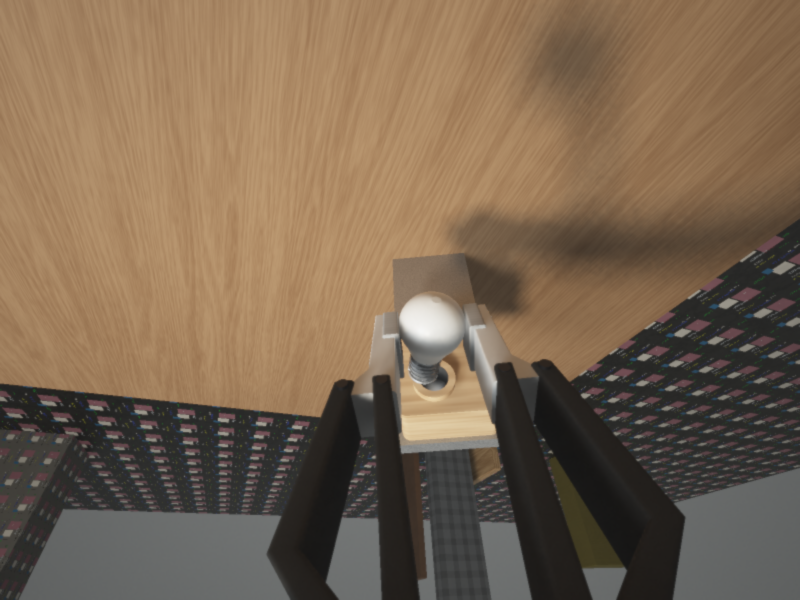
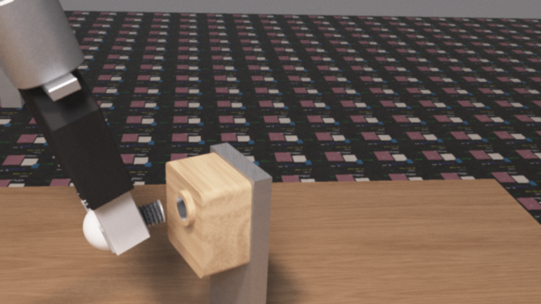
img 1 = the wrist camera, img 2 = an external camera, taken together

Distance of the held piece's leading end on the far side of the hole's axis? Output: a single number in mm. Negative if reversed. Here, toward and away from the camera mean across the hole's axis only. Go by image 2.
-8
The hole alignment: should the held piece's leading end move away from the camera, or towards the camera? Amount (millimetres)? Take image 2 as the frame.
8 mm away
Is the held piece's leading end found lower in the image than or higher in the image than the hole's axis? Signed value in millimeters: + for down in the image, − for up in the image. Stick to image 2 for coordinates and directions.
-2
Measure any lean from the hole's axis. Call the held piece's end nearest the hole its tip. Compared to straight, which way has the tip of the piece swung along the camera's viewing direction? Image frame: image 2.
Toward the camera
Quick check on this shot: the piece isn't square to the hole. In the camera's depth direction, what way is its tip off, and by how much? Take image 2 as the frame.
Toward the camera, 12.8°
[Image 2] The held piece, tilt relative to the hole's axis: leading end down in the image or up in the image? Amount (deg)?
2.0° up
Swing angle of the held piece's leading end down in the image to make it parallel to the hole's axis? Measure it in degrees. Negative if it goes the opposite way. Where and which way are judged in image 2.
2.0
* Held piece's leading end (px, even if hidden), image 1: (422, 372)
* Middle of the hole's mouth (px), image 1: (433, 377)
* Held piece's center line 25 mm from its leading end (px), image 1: (428, 341)
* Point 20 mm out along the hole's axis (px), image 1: (433, 359)
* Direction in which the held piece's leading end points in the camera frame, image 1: [-0.08, 0.76, 0.65]
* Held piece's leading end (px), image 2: (162, 210)
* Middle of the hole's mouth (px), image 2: (181, 208)
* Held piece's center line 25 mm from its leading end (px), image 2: (126, 221)
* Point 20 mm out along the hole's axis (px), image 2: (155, 215)
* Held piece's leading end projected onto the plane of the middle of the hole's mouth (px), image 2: (185, 205)
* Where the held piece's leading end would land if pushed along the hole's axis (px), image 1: (424, 387)
